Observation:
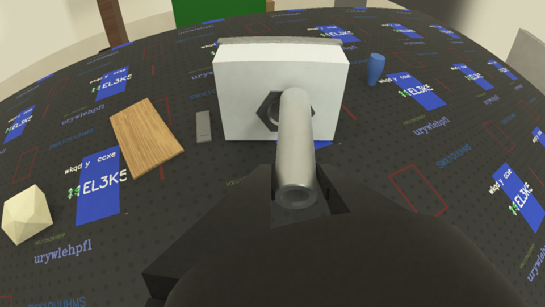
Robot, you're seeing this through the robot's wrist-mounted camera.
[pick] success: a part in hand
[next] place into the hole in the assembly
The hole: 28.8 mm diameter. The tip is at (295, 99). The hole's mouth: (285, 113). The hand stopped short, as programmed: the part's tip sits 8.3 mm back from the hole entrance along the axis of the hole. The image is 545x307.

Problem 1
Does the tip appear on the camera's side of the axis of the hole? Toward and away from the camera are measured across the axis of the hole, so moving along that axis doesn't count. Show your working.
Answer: Tip at (295, 99), hole at (285, 113)
Gap along the axis ≈ 8.3 mm
Pushed straight in, it lands at (294, 94)
Its miss has a component of 18.2 px towards the camera
Scale that way ≈ 0.93 px/mm
Offset = 18.2 / 0.93 = 19.6 mm
Answer: yes
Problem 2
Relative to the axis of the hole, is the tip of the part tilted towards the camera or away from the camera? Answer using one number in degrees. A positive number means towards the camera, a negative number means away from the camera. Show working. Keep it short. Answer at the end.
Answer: Tip at (295, 99)
50 mm back along its center line: (295, 141)
If it were straight, that would be at (299, 144)
The difference has a component of 2.7 px towards the camera
At about 1.05 px/mm, that's 2.7 / 1.05 = 2.6 mm
Its tail end leans asin(2.6 / 50) = 3° that way, so its tip points away from the camera
Answer: -3
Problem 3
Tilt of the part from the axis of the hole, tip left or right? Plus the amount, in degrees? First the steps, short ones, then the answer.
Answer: Tip at (295, 99)
50 mm back along its center line: (295, 141)
If it were straight, that would be at (299, 144)
The difference has a component of 4.3 px left
At about 1.51 px/mm, that's 4.3 / 1.51 = 2.8 mm
Its tail end leans asin(2.8 / 50) = 3° that way, so its tip points right
Answer: right, 3 degrees
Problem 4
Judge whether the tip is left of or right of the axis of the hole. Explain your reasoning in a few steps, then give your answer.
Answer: Tip at (295, 99), hole at (285, 113)
Gap along the axis ≈ 8.3 mm
Pushed straight in, it lands at (294, 94)
Its miss has a component of 10.2 px right
Scale that way ≈ 1.16 px/mm
Offset = 10.2 / 1.16 = 8.8 mm
Answer: right
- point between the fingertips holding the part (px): (294, 168)
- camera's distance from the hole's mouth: 22.3 cm
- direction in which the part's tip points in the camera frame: [0.06, -0.71, 0.70]
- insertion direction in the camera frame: [0.00, -0.74, 0.67]
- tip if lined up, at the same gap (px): (286, 119)
